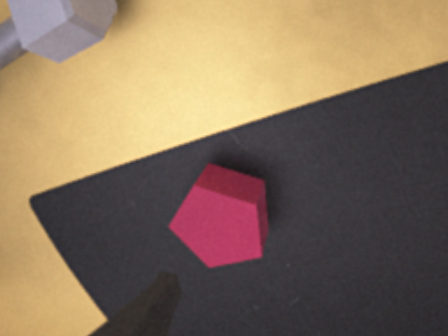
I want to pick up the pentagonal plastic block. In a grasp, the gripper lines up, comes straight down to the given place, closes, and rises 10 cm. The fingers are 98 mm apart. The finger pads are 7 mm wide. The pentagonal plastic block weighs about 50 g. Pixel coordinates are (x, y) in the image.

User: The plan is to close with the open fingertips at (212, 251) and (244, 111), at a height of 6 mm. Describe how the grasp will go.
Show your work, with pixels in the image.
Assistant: Way in: clear.
The fingers overlap it by 21 mm from their tips.
Width at the pads: 52 mm
Once gripped, the pads press on it head-on.
Weight: about 50 g
Center of mass: (222, 216), 5 mm horizontally from the middle of where it's gripped
The pads can hold that.
Answer: It's held firmly, and lifts cleanly.
